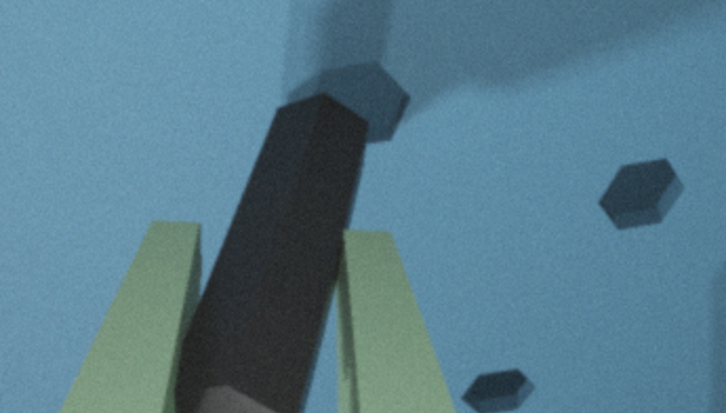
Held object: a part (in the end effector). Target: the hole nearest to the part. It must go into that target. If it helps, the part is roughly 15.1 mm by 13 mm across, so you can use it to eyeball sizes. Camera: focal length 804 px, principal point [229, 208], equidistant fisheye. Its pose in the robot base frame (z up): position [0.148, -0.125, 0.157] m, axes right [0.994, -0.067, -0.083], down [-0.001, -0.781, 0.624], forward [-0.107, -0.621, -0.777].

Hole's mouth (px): [357, 106]
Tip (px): [321, 136]
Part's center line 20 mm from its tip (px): [292, 228]
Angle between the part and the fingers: 12°
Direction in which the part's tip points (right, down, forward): [0.26, -0.63, 0.73]
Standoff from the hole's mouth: 3.2 mm
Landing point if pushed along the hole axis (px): [320, 124]

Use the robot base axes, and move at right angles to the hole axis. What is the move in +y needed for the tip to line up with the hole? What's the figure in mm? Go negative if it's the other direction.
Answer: +3.1

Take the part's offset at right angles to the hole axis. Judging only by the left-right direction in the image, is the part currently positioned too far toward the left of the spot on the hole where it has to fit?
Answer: Yes

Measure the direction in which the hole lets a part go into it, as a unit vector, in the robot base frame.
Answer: [0.00, 0.00, -1.00]

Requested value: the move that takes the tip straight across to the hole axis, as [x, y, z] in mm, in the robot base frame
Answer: [5.3, 3.1, 0.0]

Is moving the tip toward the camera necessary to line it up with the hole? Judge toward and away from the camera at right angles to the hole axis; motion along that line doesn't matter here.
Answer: Yes

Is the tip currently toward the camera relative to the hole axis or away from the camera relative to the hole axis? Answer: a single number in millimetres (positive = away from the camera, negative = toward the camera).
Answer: +2.8

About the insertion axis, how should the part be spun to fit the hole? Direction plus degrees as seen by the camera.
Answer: CW 15°

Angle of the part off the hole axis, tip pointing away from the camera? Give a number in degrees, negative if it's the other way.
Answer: 0

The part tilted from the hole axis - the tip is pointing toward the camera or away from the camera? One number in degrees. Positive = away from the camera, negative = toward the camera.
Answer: 0
